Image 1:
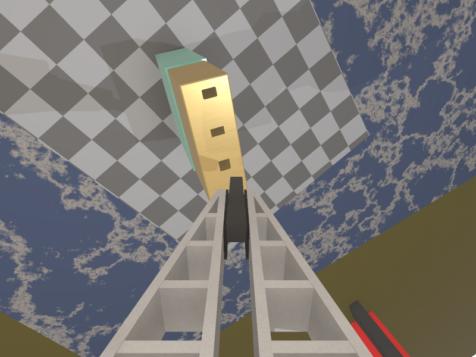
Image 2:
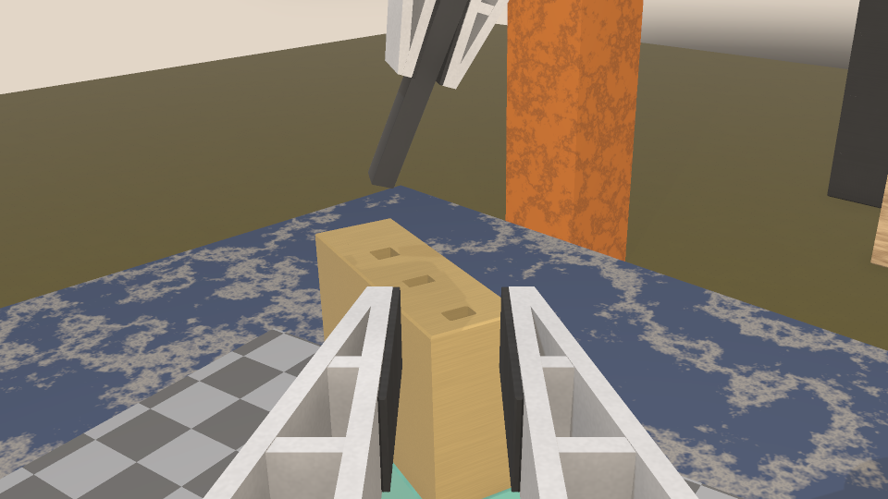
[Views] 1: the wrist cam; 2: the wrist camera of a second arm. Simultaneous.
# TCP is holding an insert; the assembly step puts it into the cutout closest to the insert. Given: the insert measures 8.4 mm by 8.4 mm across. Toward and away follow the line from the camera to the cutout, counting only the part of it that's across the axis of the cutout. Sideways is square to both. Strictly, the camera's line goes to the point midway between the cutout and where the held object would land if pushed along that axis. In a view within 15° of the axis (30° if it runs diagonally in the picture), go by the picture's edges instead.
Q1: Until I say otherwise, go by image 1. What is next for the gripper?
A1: Tilt the insert's tail end 8° right and 22° away from the camera, pivoting on its tip. Twist it 12° counterclockwise, as seen from its tail end. Then push it straight in.
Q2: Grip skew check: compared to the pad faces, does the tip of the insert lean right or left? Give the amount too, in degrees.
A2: 0°
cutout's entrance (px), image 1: (224, 165)
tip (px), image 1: (236, 182)
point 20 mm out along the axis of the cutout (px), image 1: (232, 177)
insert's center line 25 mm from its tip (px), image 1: (236, 193)
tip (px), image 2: (380, 180)
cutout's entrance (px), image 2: (384, 253)
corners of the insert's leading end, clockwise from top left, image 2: (367, 172), (389, 176), (393, 189), (371, 184)
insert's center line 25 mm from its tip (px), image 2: (403, 119)
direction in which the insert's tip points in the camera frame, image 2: [-0.36, 0.79, 0.50]
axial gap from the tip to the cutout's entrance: 28.1 mm
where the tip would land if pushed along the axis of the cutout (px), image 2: (384, 253)
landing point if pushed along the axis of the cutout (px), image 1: (224, 165)
